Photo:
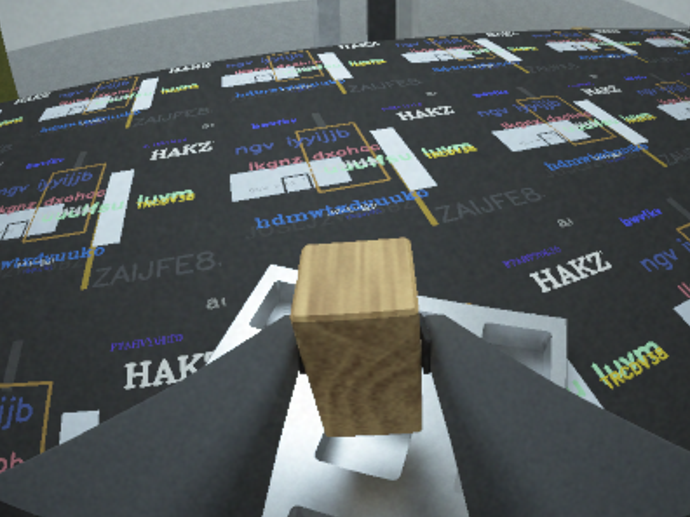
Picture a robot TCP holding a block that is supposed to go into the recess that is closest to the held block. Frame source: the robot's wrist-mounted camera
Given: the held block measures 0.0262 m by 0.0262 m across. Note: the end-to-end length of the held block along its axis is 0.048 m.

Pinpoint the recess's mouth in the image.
(367, 434)

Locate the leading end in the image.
(373, 398)

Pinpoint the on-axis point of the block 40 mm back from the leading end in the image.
(358, 299)

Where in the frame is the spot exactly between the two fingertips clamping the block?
(364, 329)

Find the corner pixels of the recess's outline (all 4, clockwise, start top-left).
(340, 390), (418, 409), (398, 481), (312, 458)

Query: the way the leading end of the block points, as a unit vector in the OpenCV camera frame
[0.09, 0.89, 0.45]

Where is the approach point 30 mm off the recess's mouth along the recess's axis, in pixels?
(366, 387)

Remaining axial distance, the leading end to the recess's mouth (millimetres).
22 mm

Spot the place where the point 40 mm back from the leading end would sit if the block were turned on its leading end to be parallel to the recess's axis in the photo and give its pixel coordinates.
(372, 309)

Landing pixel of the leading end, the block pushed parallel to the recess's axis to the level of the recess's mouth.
(373, 432)

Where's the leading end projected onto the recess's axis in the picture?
(366, 401)

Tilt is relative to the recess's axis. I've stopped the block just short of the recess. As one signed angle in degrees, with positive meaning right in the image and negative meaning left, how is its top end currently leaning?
-5°

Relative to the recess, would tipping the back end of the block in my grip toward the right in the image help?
Yes

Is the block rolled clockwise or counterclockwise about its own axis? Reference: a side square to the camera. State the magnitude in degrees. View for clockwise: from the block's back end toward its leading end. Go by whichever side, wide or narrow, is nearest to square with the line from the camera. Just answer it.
clockwise, 6°

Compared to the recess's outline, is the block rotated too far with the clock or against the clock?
against

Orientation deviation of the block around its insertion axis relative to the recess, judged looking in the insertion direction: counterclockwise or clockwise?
counterclockwise

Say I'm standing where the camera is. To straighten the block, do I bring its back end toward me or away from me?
Toward
